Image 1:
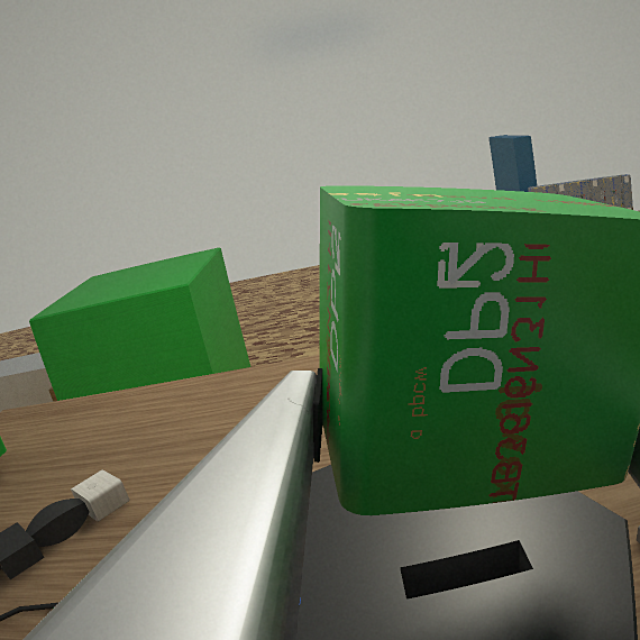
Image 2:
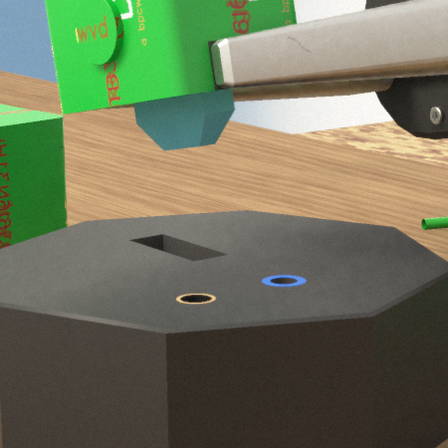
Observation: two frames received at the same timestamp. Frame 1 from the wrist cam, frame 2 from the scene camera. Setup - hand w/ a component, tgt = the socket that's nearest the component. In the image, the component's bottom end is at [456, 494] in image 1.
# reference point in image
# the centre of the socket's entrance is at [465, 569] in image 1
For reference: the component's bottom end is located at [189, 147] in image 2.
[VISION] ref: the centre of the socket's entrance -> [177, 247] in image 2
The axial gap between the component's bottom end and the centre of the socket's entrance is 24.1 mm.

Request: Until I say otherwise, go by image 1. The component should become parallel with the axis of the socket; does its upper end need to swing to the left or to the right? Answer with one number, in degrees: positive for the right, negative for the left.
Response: -11
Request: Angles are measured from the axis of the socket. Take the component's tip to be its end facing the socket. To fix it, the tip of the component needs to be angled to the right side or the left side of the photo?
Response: It needs to be angled to the right side.
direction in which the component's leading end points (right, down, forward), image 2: [0.15, 0.99, 0.09]
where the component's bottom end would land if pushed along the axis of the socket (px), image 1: [464, 580]
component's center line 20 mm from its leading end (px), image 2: [176, 63]
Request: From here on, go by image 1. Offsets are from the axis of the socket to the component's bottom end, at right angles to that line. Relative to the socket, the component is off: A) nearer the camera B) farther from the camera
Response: A
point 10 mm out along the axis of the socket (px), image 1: [462, 536]
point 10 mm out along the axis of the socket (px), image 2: [177, 206]
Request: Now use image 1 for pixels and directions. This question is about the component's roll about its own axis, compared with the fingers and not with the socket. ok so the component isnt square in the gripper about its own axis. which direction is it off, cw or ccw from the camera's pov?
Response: ccw
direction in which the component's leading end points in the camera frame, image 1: [-0.02, 0.95, 0.30]
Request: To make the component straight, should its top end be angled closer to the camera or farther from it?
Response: It should be angled closer to the camera.
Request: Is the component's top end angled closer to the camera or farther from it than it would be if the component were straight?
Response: It's angled farther from the camera.
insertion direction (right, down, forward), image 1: [0.18, 0.93, 0.33]
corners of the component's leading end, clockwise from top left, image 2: [163, 150], [179, 148], [215, 143], [199, 146]
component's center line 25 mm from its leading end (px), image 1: [471, 373]
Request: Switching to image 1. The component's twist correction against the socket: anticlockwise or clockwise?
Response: The twist correction is clockwise.
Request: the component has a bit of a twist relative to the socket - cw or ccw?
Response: ccw
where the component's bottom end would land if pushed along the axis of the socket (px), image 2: [191, 245]
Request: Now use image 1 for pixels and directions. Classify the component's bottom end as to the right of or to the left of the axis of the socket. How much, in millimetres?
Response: left, 0.4 mm
